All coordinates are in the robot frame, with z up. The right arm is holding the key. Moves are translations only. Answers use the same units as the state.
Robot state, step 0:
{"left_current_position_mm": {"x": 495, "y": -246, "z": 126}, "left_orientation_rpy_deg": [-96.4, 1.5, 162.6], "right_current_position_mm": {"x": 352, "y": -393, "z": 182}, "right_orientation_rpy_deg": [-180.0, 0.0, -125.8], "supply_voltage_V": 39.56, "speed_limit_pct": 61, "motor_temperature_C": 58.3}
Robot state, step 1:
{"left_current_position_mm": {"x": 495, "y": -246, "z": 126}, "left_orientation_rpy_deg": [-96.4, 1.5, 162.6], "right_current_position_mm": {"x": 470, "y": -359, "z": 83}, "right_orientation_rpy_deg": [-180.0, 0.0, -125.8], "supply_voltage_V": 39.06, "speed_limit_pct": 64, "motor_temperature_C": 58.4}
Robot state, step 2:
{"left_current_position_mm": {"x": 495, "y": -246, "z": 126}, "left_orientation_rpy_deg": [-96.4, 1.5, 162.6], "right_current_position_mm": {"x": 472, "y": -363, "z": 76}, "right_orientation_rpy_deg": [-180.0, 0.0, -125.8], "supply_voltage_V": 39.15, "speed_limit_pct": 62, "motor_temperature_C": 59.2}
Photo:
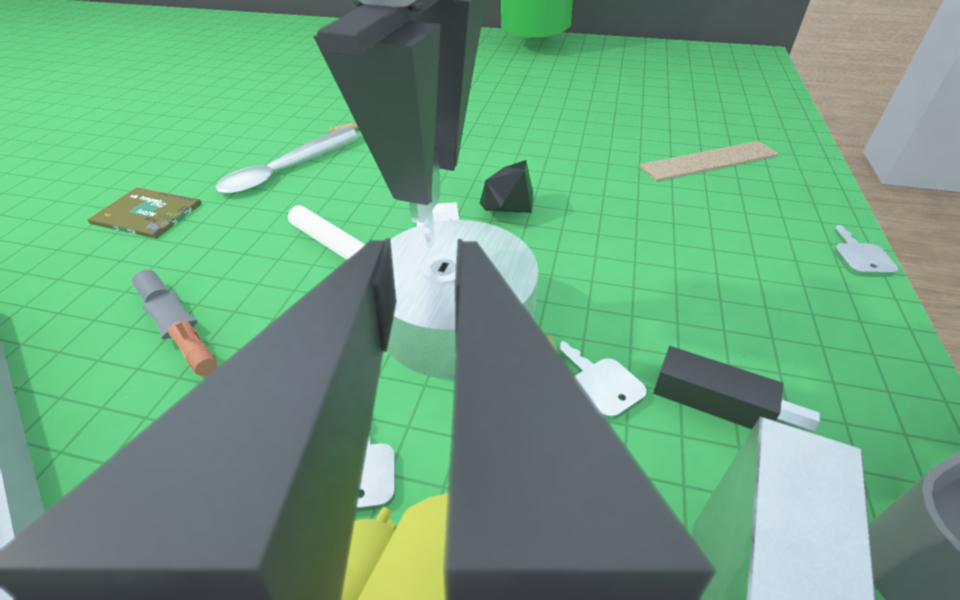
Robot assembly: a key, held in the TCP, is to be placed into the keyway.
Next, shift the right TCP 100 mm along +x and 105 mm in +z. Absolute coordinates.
{"x": 572, "y": -363, "z": 181}
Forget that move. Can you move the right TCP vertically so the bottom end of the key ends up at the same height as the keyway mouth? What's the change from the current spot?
{"x": 0, "y": 0, "z": -6}
